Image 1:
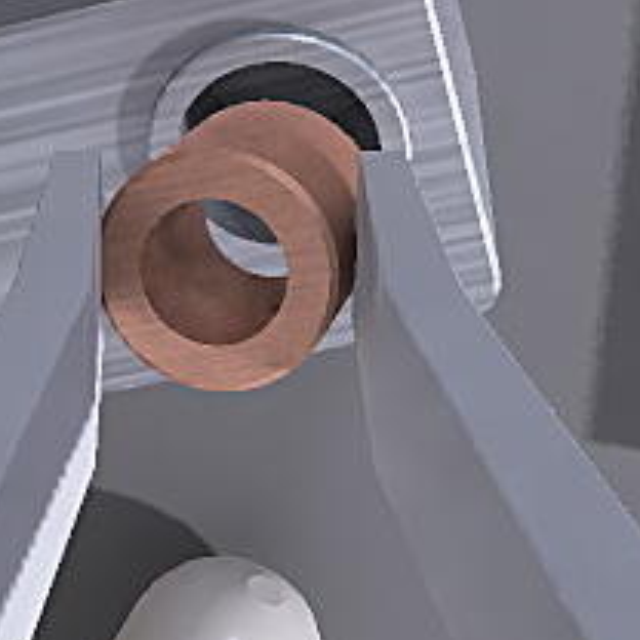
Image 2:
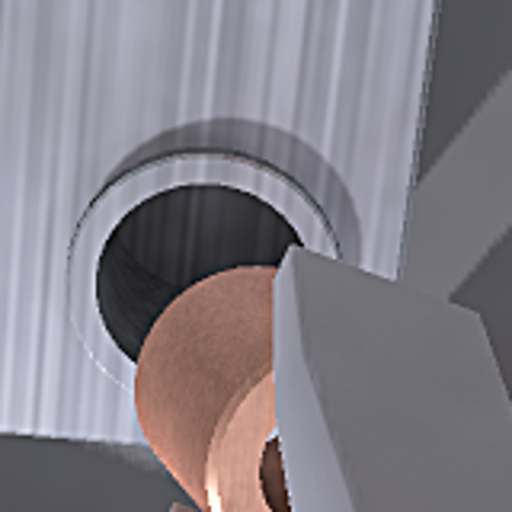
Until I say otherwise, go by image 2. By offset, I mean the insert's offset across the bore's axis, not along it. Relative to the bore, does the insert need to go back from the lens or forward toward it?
Forward toward the lens, 1 mm.
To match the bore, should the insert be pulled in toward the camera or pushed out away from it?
Pulled in
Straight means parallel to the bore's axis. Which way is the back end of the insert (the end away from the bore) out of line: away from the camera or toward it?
Toward it
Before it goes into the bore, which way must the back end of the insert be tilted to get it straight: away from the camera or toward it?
The back end must be tilted 4.7° away from the camera.
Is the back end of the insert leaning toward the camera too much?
Yes
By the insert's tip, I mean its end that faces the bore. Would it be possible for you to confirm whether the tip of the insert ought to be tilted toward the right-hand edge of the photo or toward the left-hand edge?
It ought to be tilted toward the right-hand edge.
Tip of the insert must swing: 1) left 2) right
2
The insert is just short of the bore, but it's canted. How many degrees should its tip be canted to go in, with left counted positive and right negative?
-17.7°
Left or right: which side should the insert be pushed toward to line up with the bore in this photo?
left
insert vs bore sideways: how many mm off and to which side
4 mm, right
